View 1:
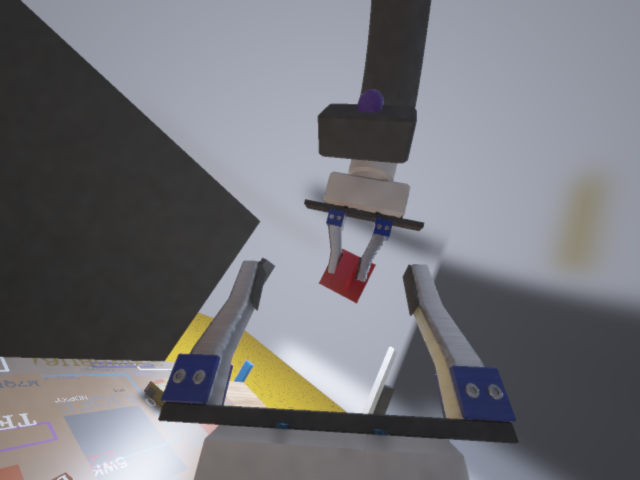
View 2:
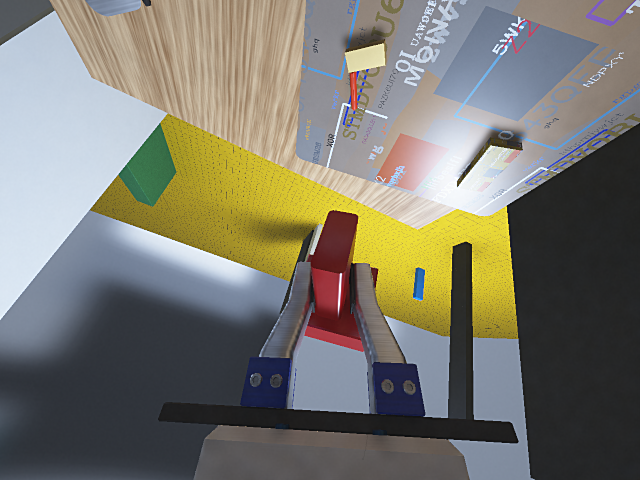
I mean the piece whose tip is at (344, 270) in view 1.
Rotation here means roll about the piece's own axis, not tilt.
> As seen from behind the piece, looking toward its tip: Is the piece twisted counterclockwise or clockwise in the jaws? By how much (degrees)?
counterclockwise, 12.8 degrees

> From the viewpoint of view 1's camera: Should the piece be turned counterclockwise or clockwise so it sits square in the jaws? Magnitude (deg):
counterclockwise, 12.8 degrees

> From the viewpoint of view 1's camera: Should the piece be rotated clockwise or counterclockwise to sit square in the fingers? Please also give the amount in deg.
counterclockwise, 12.8 degrees

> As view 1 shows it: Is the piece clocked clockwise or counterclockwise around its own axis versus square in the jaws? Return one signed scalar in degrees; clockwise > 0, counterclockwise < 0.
12.8
